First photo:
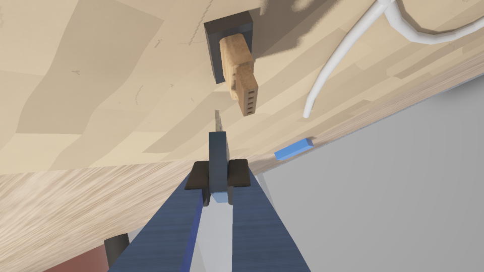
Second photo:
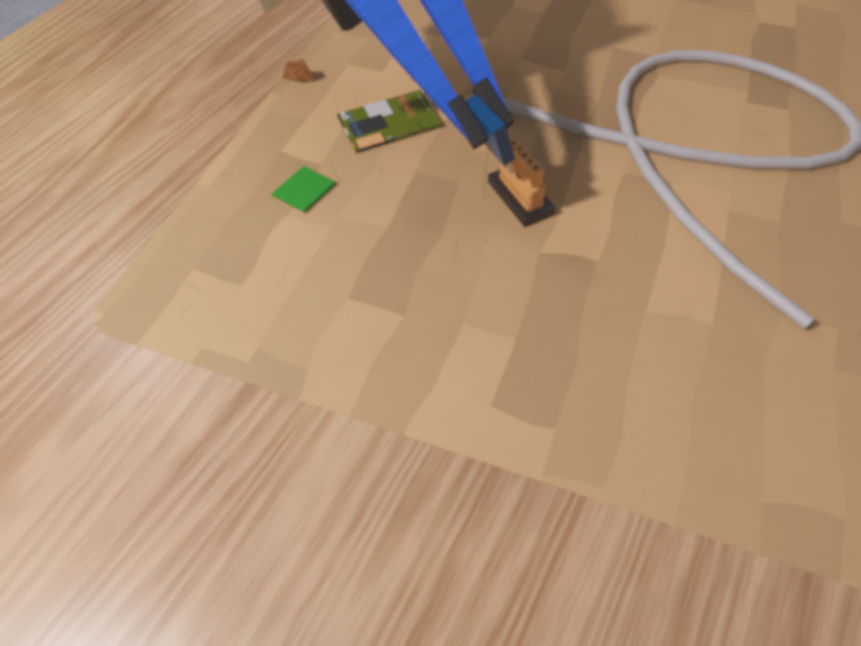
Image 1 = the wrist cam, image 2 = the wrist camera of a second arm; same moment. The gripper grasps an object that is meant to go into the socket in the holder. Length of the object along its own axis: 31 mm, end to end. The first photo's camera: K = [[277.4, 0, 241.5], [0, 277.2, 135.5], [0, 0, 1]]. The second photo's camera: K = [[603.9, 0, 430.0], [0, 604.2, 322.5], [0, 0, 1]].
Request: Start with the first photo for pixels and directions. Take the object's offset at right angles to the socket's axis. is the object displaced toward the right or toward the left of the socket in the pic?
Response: toward the left

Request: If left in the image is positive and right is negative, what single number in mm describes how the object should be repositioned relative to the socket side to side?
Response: -14.5 mm

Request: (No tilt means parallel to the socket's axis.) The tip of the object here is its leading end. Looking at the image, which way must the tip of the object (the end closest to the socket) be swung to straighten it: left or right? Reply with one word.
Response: left

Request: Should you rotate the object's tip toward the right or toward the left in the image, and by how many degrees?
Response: Toward the left, 15.9°

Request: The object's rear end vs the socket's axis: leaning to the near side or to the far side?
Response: Near side
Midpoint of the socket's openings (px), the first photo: (250, 103)
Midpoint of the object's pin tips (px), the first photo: (219, 121)
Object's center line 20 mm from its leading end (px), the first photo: (220, 169)
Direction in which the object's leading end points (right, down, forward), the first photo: [-0.05, -0.94, 0.35]
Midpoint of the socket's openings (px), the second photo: (524, 154)
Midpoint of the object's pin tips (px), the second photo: (500, 161)
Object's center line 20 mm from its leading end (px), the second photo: (490, 130)
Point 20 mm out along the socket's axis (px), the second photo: (528, 120)
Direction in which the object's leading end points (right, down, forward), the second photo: [0.32, 0.46, 0.83]
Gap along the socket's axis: 3.0 mm
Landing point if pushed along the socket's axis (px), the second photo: (499, 165)
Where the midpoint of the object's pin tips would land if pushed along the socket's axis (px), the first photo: (217, 115)
